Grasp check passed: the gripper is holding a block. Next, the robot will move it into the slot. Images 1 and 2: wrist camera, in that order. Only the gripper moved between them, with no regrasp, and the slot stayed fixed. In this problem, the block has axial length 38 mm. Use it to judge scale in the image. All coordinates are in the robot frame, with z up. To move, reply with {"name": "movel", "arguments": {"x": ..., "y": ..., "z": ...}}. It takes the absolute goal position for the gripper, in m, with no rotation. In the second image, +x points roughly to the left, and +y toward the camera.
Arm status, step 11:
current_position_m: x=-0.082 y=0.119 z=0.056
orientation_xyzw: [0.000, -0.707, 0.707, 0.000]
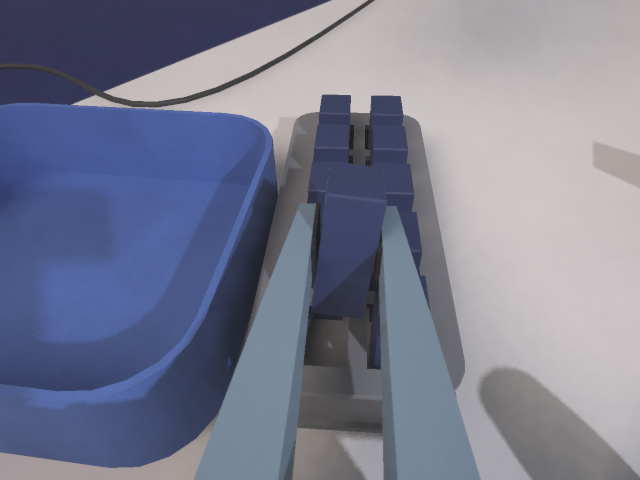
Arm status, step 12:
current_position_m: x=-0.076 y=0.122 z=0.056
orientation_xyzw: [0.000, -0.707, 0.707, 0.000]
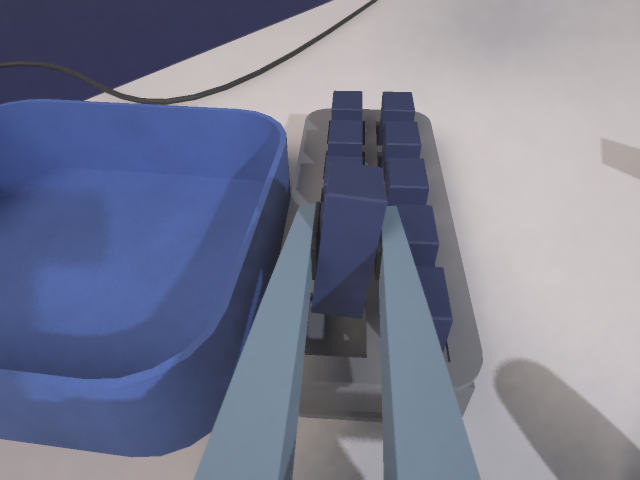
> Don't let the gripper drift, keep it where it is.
{"name": "movel", "arguments": {"x": -0.076, "y": 0.122, "z": 0.056}}
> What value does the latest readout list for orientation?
[0.000, -0.707, 0.707, 0.000]
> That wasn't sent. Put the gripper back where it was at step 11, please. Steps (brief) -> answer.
Now at x=-0.076 y=0.122 z=0.056
Move by x=-0.006 y=-0.003 z=0.000
x: -0.076 - 0.006 = -0.082
y: 0.122 - 0.003 = 0.119
z: 0.056 + 0.000 = 0.056
Answer: {"name": "movel", "arguments": {"x": -0.082, "y": 0.119, "z": 0.056}}
